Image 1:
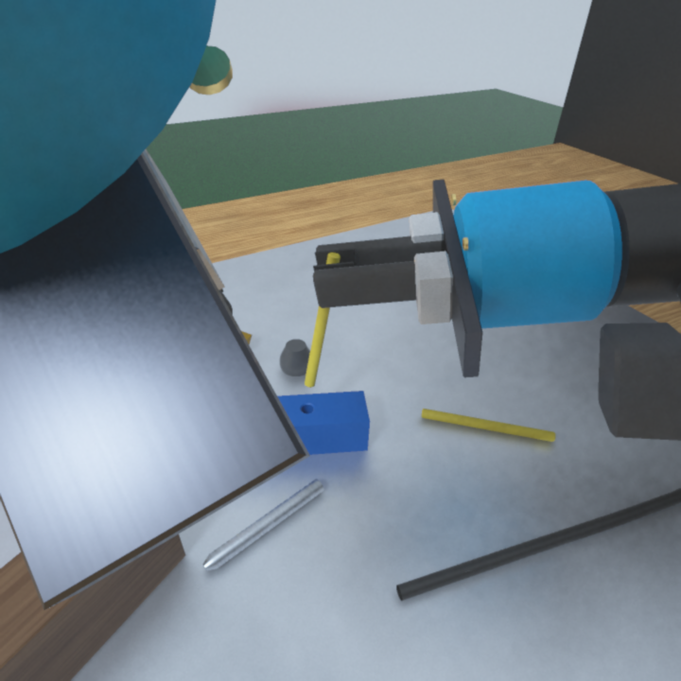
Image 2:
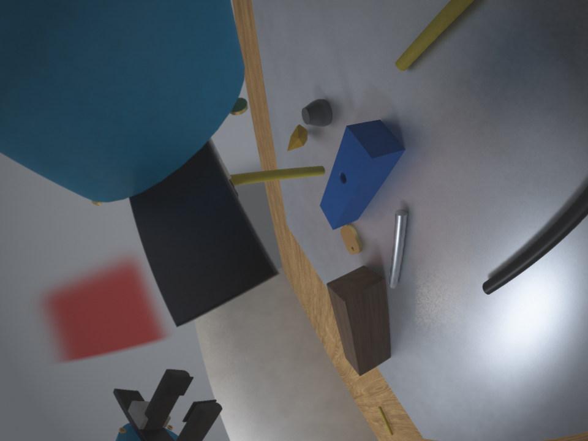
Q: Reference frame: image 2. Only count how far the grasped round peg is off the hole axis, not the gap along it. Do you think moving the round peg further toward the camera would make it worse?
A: No
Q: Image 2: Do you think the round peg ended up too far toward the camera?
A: No
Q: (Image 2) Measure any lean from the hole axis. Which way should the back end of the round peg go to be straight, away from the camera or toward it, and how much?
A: Away from the camera, 6 degrees.
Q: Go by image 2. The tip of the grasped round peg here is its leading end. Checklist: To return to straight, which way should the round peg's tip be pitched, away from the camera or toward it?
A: The tip should be pitched 6° toward the camera.
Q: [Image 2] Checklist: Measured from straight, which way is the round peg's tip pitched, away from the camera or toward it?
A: The tip is pitched 6° away from the camera.
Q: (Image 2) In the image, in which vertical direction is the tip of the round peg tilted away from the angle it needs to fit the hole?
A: Down
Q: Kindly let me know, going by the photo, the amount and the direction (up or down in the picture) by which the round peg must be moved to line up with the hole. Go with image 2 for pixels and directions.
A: Down, 7 mm
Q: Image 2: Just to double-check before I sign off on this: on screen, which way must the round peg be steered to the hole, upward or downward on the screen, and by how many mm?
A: Downward, 7 mm
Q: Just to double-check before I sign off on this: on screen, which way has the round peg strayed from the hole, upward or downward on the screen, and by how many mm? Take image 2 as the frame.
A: Upward, 7 mm
